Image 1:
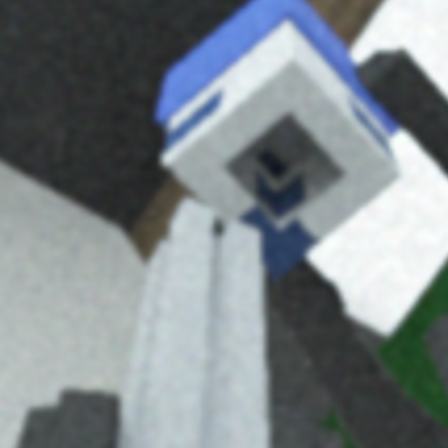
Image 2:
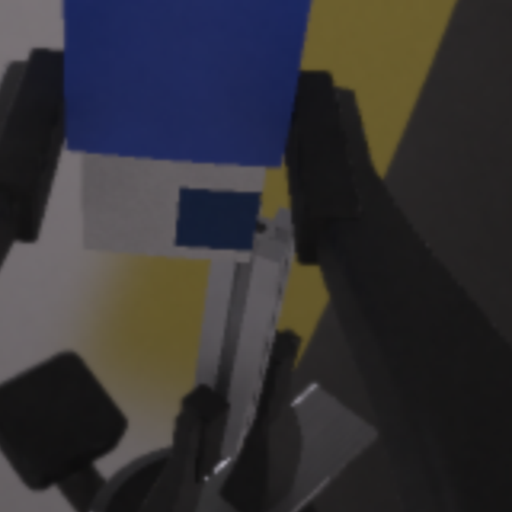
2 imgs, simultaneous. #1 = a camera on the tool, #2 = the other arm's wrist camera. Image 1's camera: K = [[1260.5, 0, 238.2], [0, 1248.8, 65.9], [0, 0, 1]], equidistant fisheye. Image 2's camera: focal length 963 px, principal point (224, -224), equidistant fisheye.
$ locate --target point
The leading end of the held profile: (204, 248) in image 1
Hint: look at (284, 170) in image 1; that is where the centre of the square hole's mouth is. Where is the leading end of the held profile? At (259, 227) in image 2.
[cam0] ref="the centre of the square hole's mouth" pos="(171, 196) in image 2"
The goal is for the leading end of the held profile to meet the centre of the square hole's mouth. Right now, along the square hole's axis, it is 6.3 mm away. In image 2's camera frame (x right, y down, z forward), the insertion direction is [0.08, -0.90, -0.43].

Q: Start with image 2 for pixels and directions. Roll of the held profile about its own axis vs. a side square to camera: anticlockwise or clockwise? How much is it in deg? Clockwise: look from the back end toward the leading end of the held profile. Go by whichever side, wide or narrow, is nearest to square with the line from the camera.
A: 13° anticlockwise
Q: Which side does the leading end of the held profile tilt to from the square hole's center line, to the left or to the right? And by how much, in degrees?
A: 0°
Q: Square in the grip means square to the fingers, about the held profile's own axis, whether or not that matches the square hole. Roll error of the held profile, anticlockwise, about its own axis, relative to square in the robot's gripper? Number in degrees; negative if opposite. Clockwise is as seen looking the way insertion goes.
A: -22
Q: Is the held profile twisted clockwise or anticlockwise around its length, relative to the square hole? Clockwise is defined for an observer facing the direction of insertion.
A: anticlockwise
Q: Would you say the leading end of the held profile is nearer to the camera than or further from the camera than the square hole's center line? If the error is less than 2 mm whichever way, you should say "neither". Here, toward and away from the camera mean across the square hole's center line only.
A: neither
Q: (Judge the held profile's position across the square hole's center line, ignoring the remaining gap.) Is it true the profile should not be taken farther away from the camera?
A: Yes
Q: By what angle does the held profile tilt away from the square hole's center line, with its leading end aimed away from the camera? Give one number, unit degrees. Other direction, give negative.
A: 0
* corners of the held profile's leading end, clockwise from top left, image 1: (186, 196), (259, 232), (221, 297), (149, 263)
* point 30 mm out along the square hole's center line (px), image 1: (294, 256)
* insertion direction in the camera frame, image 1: [0.00, -0.22, 0.98]
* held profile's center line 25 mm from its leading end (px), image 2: (242, 317)
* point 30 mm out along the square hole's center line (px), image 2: (162, 310)
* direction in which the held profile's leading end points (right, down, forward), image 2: [0.08, -0.90, -0.43]
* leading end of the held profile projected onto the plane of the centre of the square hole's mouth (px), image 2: (264, 200)
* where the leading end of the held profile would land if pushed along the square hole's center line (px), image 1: (205, 230)
